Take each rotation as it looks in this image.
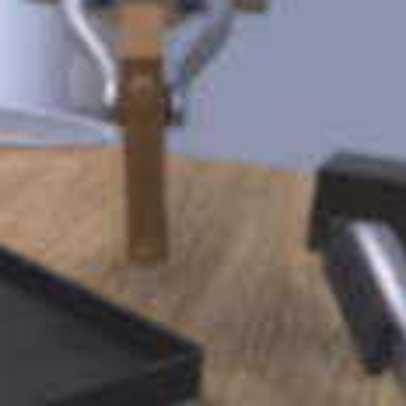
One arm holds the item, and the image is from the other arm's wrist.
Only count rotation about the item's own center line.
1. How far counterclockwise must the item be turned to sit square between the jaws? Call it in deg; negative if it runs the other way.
-6
